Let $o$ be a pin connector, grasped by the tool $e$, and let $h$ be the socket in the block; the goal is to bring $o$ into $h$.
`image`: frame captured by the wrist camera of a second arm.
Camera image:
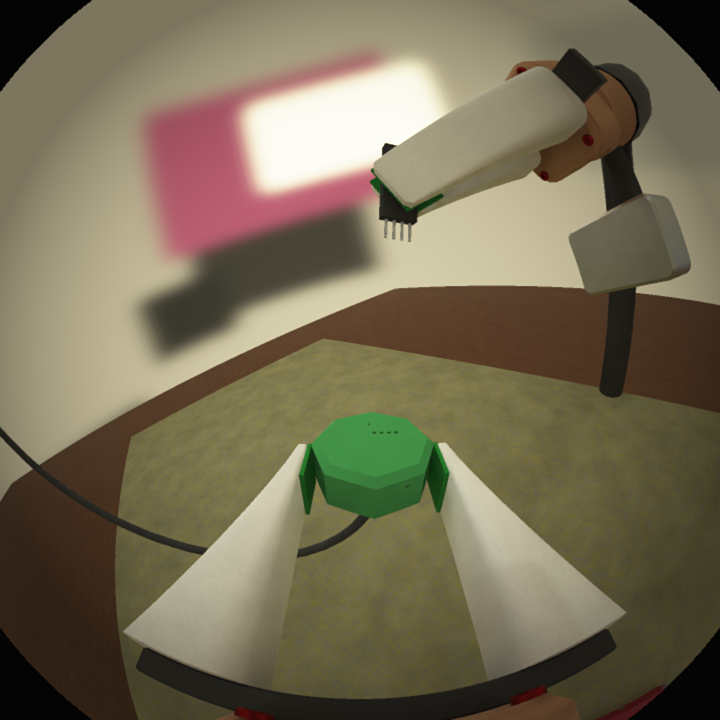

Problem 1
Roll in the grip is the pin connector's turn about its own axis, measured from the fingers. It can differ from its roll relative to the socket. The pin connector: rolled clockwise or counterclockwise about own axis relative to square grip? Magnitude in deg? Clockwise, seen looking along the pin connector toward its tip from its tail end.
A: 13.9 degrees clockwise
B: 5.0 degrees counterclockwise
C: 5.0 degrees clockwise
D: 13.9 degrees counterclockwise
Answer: D
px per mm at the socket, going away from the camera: 1.6
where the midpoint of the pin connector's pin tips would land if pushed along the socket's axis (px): (391, 426)
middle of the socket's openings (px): (385, 432)
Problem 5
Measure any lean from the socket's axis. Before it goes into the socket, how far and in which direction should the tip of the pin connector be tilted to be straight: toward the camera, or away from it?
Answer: 11.6° away from the camera
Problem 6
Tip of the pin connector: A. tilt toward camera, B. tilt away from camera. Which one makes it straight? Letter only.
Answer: B
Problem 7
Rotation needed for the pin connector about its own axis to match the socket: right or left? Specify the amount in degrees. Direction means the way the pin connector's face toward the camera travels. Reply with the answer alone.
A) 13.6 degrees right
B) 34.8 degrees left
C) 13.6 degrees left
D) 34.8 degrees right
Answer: C
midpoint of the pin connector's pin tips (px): (397, 239)
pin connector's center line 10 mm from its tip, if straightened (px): (397, 207)
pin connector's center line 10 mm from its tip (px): (398, 209)
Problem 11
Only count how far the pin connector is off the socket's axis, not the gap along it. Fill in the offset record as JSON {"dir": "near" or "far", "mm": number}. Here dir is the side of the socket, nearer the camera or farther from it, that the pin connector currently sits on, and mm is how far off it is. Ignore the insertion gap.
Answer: {"dir": "far", "mm": 3.7}
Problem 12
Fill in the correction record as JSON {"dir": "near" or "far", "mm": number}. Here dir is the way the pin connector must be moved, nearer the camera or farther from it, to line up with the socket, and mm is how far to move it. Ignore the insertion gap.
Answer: {"dir": "near", "mm": 3.7}
